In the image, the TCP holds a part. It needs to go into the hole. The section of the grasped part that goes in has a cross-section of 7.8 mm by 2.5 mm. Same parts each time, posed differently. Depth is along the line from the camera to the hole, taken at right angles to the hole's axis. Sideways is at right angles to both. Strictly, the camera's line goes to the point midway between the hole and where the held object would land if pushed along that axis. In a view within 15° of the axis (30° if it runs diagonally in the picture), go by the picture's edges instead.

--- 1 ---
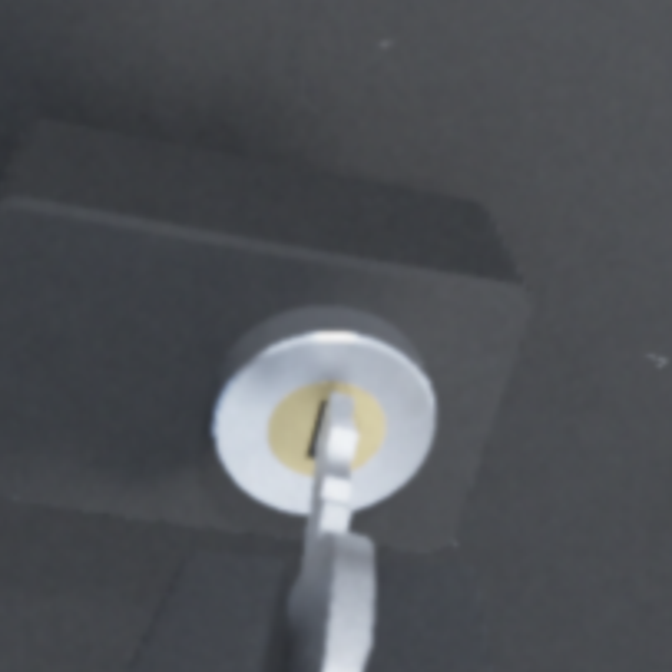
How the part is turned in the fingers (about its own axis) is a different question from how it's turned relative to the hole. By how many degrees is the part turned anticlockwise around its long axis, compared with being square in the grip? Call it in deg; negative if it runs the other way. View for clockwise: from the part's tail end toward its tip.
-20
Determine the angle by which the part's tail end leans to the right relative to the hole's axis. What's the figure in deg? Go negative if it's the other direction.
-13
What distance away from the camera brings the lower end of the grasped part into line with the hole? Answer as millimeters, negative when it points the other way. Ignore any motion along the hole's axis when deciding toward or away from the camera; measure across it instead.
5.7
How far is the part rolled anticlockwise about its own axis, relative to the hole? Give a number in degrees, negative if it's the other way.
-3
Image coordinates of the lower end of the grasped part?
(340, 401)
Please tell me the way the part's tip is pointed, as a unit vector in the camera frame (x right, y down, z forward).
[0.00, -0.59, 0.80]
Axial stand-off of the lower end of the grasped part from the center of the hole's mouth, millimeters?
2.8 mm

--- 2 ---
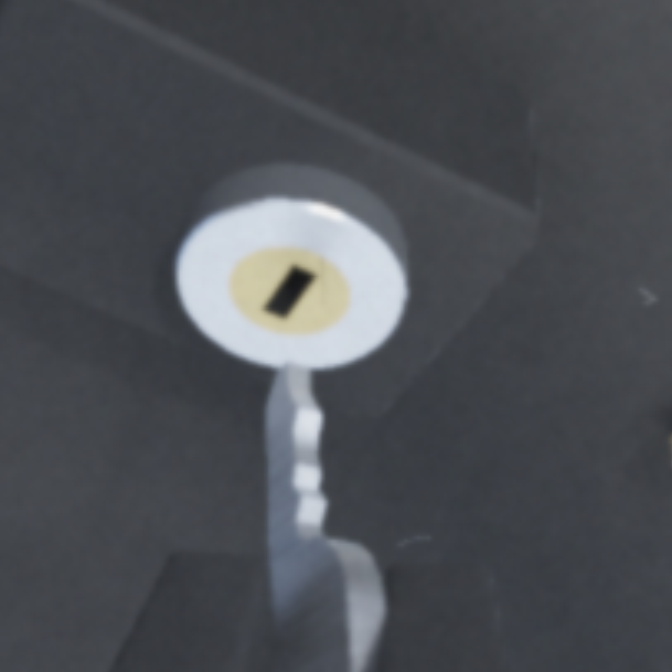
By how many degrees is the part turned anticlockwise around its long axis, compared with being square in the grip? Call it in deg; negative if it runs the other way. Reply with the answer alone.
-32
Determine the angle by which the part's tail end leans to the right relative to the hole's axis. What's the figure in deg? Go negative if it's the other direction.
8
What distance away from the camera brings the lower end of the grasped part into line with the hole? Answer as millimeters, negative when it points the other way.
-2.1
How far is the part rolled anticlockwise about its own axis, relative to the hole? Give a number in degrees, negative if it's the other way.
-1
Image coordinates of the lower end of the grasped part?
(293, 368)
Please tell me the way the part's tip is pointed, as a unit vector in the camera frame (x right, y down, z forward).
[-0.10, -0.75, 0.66]
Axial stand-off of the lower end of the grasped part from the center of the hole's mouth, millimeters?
9.1 mm

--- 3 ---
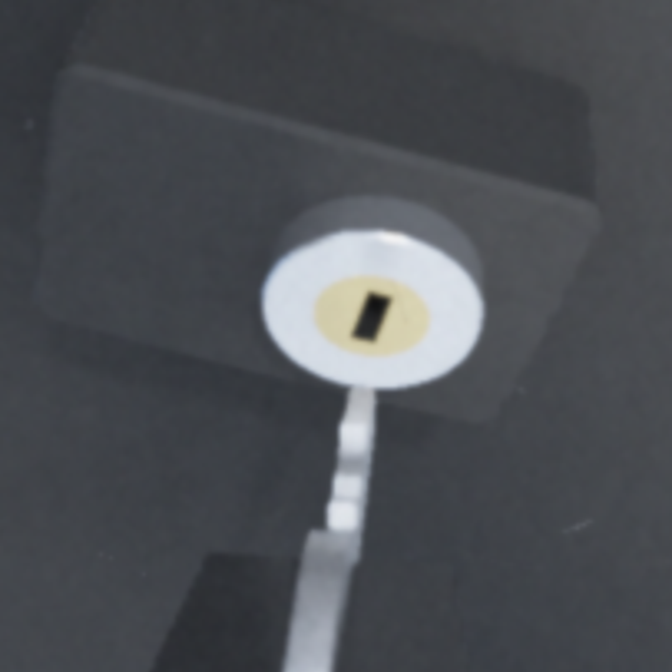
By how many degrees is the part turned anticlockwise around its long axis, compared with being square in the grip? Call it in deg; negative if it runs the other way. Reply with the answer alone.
0
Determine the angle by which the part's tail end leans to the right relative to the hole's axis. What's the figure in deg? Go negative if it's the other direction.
-1
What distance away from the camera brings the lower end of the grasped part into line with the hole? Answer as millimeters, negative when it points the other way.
-0.2
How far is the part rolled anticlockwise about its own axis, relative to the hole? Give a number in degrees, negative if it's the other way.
17
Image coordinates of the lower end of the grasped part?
(362, 394)
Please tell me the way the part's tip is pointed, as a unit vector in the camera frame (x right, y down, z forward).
[0.05, -0.63, 0.77]
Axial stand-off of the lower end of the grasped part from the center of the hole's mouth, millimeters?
11.5 mm

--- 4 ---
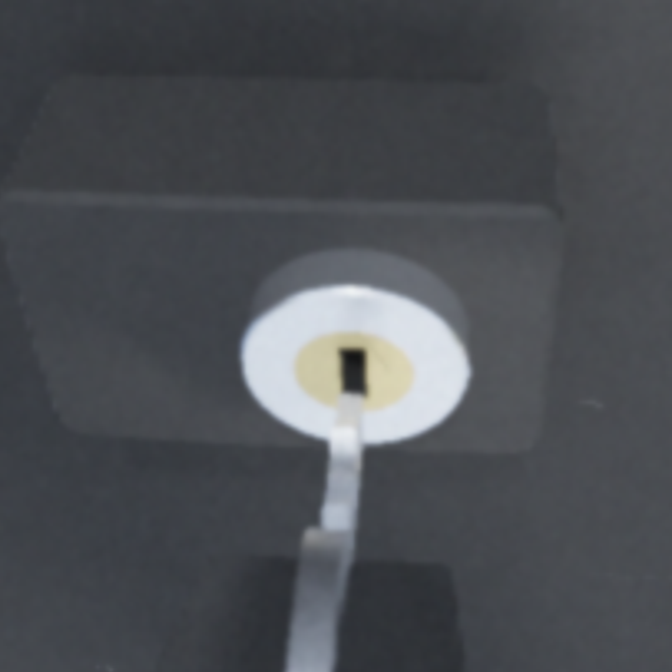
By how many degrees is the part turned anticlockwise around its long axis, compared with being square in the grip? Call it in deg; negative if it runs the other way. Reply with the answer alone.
0
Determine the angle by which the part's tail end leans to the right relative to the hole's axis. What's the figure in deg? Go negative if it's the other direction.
0
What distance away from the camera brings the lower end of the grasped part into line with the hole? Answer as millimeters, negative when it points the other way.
0.0
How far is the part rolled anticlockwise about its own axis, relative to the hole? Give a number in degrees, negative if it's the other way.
0
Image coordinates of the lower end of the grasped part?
(350, 401)
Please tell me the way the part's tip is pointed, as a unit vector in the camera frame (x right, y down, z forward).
[0.00, -0.59, 0.80]
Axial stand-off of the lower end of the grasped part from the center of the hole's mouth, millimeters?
4.2 mm

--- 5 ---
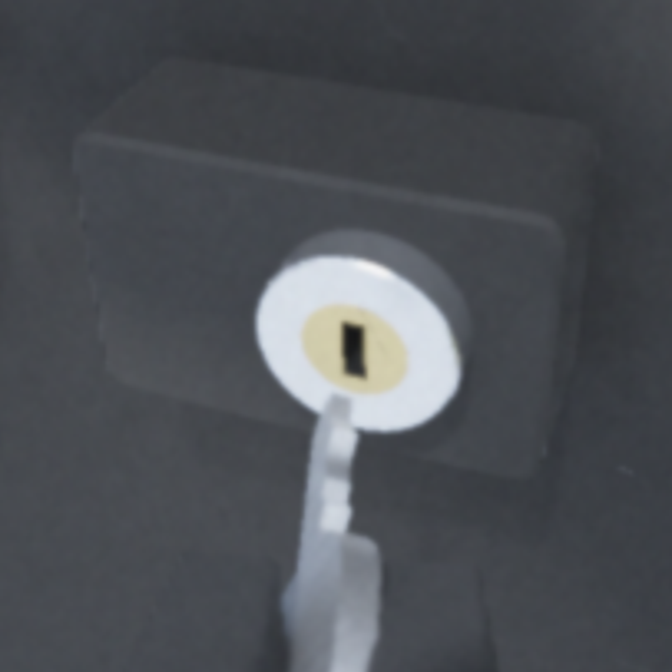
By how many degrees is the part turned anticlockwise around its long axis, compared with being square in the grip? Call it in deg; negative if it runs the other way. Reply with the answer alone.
-23
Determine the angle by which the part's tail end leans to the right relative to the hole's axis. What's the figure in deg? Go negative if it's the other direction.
17
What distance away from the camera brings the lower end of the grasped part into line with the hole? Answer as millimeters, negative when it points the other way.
3.2
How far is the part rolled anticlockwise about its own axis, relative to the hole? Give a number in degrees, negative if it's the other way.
-23
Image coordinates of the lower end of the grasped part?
(338, 401)
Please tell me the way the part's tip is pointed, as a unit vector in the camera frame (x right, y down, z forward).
[0.00, -0.59, 0.80]
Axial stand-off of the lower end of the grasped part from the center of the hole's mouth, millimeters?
11.7 mm

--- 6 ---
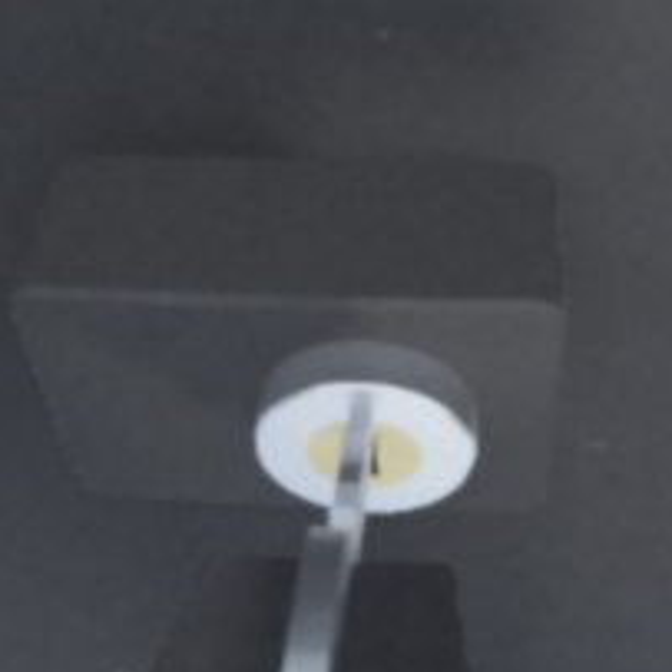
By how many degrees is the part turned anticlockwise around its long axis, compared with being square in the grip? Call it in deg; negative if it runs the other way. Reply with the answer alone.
0
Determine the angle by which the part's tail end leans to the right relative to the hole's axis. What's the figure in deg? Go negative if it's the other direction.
-3
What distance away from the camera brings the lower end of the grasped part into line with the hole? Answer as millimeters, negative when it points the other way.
8.8
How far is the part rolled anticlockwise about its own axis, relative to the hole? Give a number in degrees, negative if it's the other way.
-1
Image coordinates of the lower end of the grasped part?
(362, 411)
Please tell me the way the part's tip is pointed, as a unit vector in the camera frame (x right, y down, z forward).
[0.04, -0.55, 0.83]
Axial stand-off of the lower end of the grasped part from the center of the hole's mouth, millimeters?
0.3 mm
